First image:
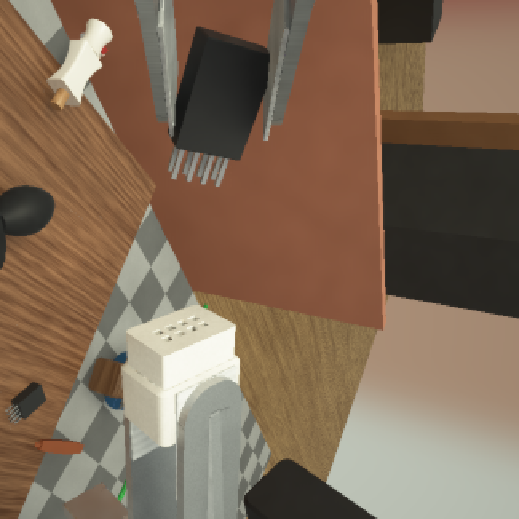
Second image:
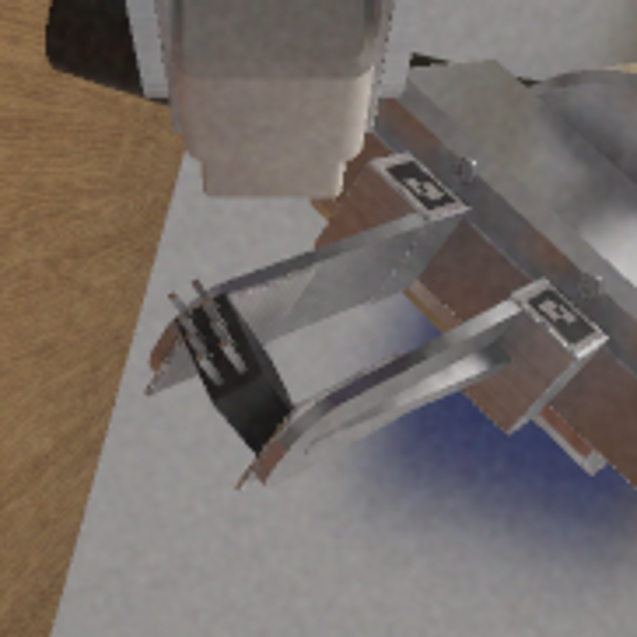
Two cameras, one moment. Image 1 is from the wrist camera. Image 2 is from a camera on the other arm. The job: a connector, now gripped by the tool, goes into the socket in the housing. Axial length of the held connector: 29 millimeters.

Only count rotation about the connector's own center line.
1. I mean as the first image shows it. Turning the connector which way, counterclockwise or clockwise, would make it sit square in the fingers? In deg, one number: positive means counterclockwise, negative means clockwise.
-18
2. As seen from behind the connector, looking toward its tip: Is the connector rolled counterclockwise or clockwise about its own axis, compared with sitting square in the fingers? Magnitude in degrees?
18 deg counterclockwise
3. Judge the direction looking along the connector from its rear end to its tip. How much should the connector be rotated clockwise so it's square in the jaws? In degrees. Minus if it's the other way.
18
